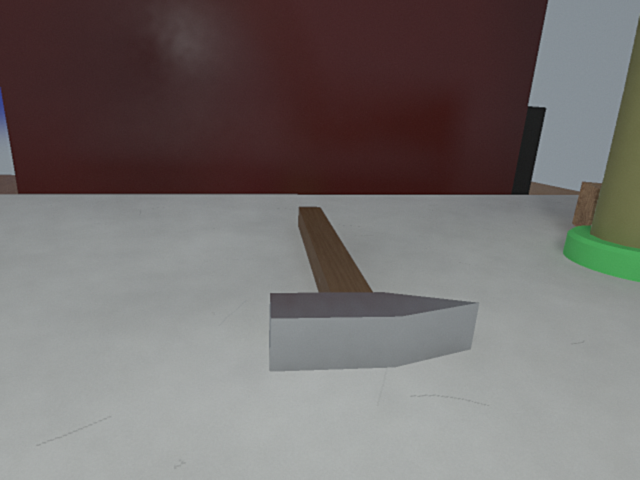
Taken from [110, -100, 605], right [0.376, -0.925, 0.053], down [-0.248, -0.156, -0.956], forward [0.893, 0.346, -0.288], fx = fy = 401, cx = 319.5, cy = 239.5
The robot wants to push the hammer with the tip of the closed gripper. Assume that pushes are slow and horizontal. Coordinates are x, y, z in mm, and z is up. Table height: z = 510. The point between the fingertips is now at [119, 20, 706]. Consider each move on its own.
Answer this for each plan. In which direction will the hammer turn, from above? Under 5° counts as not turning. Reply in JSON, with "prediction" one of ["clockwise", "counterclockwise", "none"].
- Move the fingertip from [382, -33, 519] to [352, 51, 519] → {"prediction": "counterclockwise"}
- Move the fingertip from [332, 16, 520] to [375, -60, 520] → {"prediction": "clockwise"}
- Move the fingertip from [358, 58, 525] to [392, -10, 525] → {"prediction": "clockwise"}
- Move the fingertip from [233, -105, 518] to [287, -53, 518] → {"prediction": "counterclockwise"}
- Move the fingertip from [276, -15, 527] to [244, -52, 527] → {"prediction": "counterclockwise"}
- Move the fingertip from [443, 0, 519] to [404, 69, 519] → {"prediction": "counterclockwise"}
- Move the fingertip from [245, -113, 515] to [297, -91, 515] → {"prediction": "counterclockwise"}
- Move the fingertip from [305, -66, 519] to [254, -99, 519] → {"prediction": "clockwise"}
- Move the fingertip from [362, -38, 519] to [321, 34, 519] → {"prediction": "counterclockwise"}
